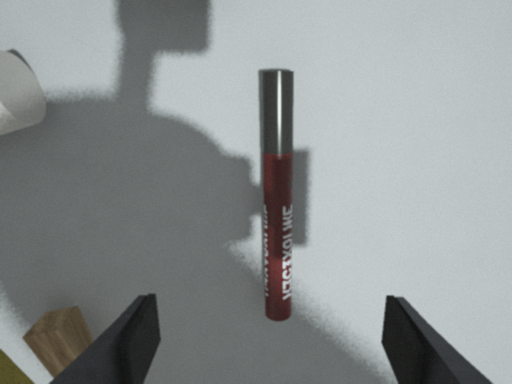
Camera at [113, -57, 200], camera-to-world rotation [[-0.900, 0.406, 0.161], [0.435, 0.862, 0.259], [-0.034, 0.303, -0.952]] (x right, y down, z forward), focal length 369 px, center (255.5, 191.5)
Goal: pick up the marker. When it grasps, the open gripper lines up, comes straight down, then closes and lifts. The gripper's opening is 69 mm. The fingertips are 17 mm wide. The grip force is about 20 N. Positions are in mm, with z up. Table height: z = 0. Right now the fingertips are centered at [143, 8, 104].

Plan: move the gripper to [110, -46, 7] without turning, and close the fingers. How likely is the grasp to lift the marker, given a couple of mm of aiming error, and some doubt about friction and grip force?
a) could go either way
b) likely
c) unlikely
b
